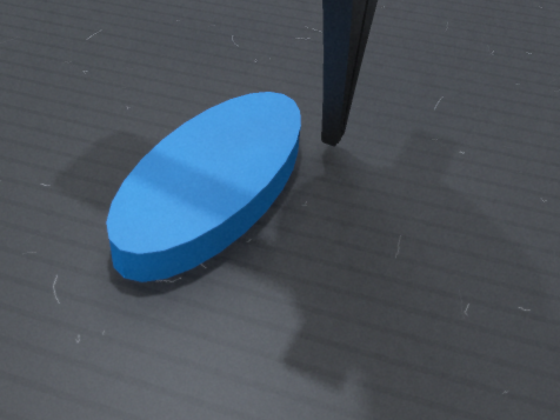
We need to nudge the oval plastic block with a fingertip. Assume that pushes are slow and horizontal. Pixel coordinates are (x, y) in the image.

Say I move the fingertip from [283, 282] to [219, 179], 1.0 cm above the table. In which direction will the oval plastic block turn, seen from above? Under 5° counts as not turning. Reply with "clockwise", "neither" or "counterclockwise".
neither
